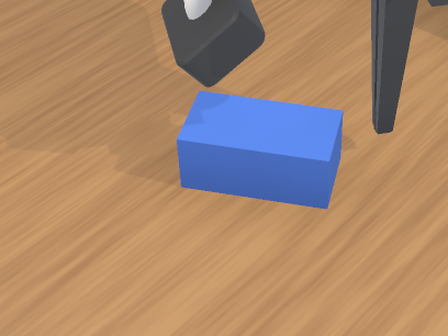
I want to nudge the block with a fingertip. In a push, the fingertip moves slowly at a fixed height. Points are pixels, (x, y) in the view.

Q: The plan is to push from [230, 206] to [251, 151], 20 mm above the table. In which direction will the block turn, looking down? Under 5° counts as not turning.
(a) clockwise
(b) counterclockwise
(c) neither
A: a
